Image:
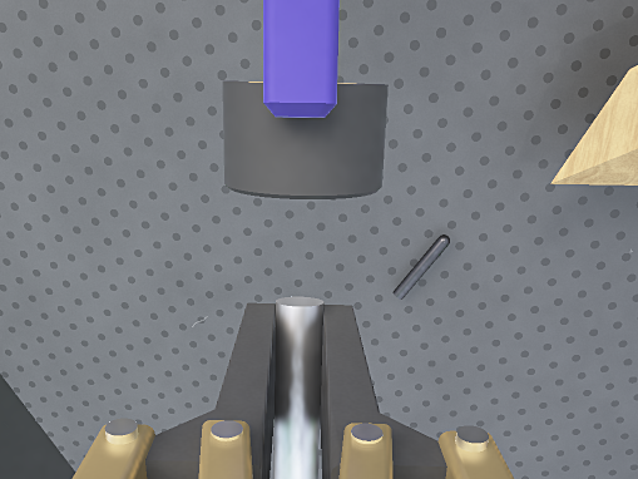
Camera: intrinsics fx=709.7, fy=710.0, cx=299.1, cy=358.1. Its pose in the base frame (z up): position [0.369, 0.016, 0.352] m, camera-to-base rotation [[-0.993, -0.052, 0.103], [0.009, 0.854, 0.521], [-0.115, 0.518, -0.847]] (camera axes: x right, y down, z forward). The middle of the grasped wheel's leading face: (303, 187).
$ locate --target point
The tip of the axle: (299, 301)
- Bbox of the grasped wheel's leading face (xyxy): [224, 177, 381, 200]
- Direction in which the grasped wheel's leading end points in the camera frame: [-0.02, 0.93, 0.37]
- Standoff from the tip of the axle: 22.6 mm
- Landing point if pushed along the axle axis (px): (300, 298)

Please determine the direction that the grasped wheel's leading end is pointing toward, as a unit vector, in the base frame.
[0.01, 0.99, 0.17]

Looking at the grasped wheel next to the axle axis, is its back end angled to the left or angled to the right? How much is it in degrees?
0 degrees

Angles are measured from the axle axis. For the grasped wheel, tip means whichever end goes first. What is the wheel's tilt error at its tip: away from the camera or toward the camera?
The tip is off by 5° away from the camera.

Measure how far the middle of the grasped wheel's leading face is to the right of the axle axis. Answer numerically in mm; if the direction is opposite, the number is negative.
0.2

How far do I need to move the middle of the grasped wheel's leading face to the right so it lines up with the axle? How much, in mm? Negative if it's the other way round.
-0.2

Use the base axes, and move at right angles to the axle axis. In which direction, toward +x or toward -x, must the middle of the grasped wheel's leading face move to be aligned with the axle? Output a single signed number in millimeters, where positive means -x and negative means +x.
0.2

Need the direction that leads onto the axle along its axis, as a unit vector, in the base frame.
[0.00, 0.97, 0.26]
